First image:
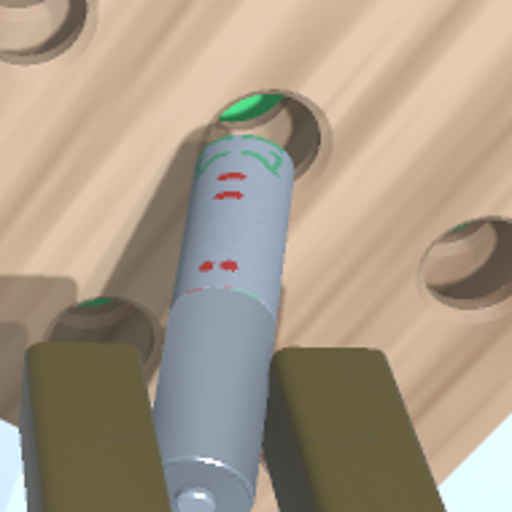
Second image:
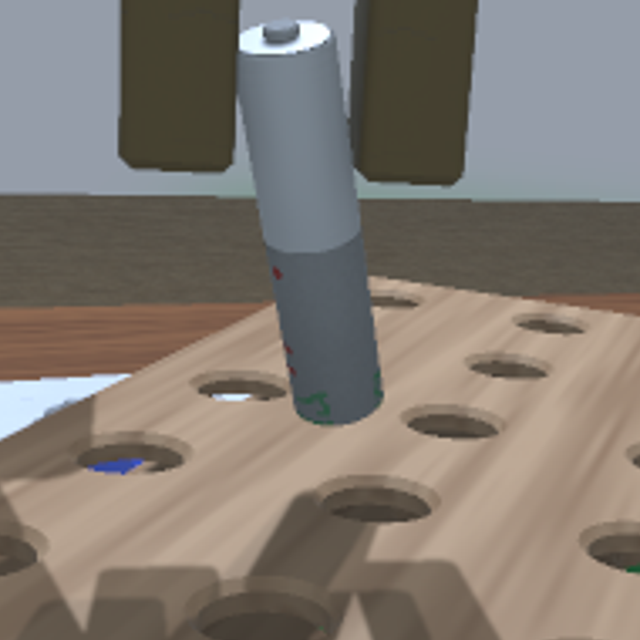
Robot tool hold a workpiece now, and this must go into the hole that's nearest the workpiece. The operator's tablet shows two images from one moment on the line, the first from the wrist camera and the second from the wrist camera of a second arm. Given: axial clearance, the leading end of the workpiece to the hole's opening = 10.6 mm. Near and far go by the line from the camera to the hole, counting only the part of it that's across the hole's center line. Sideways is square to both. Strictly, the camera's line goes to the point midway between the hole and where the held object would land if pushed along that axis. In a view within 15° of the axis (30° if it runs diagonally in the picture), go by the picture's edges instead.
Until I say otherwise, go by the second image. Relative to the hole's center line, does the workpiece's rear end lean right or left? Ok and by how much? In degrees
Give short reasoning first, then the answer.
Tip at (339, 402)
30 mm back along its center line: (302, 167)
If it were straight, that would be at (355, 145)
The difference has a component of 48.6 px left
At about 9.37 px/mm, that's 48.6 / 9.37 = 5.2 mm
Its rear end leans asin(5.2 / 30) = 10° that way, so its tip points right
Answer: 10° left

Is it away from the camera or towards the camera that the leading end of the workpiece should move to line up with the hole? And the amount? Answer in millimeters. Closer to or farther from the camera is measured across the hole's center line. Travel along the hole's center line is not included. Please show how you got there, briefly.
The second image: tip at (339, 402), hole at (377, 497)
The first image: tip at (244, 168), hole at (265, 149)
Let g be the gap along the axis, d the offset away from the second image's camera, and s the offset to the right in the second image
s ≈ -5.1 mm
In the second image it looks 10.8 mm out along the axis: 0.93 g + 0.37 d + 0.01 s = 10.8
In the first image it looks 1.2 mm out along the axis: 0.52 g - 0.7 d + 0.49 s = 1.2
Solving: g = 10.6 mm, d = 2.6 mm
Answer: 2.6 mm towards

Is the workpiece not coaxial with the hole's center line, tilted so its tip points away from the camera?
Yes
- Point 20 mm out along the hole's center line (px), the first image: (298, 244)
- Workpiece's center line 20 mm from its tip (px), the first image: (224, 304)
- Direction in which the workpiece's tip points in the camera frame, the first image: [0.23, -0.75, 0.62]
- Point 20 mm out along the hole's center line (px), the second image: (388, 334)
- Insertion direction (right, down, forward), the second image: [-0.09, 0.95, 0.29]
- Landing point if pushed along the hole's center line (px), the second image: (334, 486)
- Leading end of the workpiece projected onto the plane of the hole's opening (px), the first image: (229, 121)
